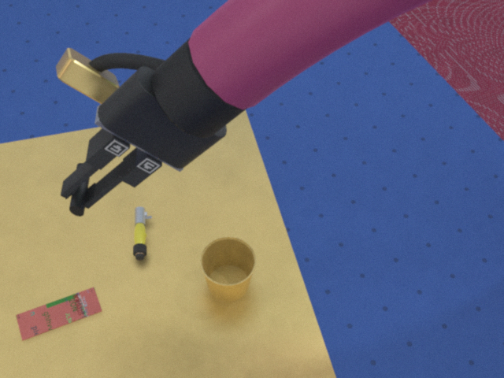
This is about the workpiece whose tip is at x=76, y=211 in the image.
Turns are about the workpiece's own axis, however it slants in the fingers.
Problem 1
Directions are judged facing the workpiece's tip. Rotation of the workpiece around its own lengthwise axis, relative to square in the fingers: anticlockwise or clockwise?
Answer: Clockwise

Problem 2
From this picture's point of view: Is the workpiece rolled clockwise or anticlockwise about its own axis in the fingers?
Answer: Clockwise

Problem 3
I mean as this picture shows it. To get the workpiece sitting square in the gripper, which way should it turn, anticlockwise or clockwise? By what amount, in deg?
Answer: 24 degrees anticlockwise

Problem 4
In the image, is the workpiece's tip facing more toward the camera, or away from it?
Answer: Toward
